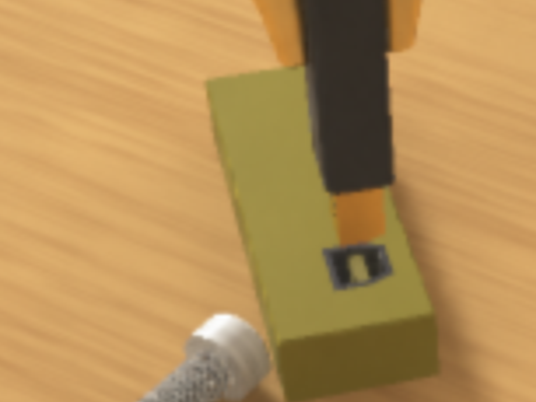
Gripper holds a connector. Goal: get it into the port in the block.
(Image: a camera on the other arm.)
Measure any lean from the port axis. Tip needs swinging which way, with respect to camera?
Toward the camera.
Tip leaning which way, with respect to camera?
Away from the camera.
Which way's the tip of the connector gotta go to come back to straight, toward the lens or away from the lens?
Toward
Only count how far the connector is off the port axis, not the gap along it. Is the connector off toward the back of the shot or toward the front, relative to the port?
Toward the front
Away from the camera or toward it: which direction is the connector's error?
Toward the camera.
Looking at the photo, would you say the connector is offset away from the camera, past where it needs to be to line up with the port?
No
